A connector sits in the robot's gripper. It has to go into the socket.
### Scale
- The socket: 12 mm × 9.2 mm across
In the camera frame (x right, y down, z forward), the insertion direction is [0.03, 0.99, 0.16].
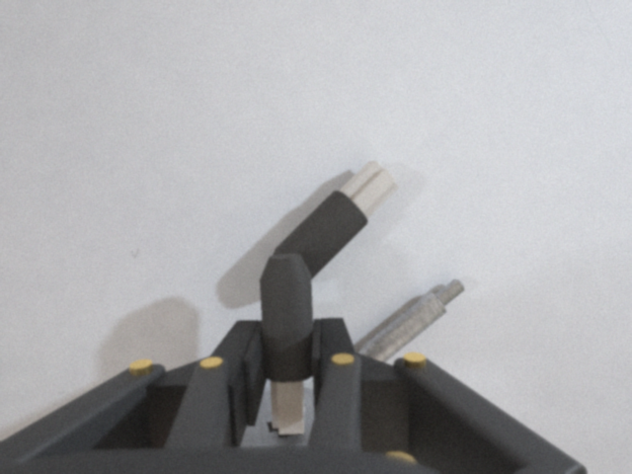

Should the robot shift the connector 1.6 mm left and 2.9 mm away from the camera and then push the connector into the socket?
No. Swing the connector's back end 4 degrees toward the camera, pivoting on its tip. Turn it 15 degrees counterclockwise, as seen from its back end. Then make that move, and slide it straight in.
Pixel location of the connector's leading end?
(292, 423)
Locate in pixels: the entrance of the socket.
(287, 423)
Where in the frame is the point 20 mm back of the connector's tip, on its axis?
(289, 355)
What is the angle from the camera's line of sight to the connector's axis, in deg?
62 degrees
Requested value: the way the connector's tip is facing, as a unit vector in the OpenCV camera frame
[0.04, 0.99, 0.10]
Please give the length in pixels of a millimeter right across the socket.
3.4
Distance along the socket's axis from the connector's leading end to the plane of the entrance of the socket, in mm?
1.9 mm
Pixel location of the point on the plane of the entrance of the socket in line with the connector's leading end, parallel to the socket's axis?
(293, 429)
